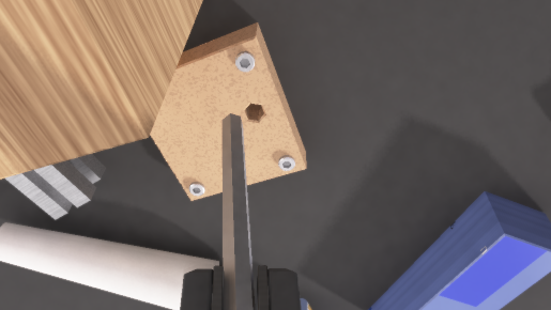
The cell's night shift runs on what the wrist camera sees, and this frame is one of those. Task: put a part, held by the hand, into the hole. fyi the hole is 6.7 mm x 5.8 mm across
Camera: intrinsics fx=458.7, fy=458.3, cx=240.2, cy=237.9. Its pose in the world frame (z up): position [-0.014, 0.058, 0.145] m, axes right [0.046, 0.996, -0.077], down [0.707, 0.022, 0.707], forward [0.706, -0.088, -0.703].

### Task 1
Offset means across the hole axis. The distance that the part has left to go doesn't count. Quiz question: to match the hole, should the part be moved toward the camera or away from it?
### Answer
Away from it

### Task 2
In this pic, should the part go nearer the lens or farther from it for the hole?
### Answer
Farther

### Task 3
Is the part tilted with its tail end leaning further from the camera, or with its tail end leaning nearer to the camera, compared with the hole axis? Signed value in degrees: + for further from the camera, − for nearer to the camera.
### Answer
-1

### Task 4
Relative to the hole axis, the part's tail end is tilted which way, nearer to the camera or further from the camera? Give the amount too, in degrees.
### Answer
1 deg nearer

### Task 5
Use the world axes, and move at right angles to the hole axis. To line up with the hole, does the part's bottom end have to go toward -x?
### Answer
No

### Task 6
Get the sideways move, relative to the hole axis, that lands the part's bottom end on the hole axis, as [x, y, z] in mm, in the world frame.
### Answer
[8.4, 4.8, 0.0]

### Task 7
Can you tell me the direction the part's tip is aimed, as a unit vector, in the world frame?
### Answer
[0.00, -0.11, -0.99]

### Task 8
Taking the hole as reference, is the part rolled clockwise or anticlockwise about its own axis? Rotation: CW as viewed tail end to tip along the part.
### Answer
Clockwise

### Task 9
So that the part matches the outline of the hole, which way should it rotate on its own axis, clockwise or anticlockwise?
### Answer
Anticlockwise

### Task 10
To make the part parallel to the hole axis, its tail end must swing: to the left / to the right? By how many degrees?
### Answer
6 deg left

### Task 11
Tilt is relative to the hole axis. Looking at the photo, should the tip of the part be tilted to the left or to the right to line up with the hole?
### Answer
To the right.

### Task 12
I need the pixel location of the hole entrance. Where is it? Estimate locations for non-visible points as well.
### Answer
(254,112)

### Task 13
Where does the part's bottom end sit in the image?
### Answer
(232,122)

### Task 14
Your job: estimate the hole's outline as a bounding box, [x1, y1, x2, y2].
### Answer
[244, 104, 264, 121]

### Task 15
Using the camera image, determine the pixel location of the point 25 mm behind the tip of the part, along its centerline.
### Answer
(234,176)

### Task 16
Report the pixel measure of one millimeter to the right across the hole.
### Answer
3.1

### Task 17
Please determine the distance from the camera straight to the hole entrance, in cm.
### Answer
15.4 cm

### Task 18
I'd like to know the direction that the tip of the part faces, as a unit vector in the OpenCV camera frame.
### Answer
[-0.03, -0.70, 0.71]

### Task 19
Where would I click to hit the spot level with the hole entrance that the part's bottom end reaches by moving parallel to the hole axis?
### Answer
(238,88)
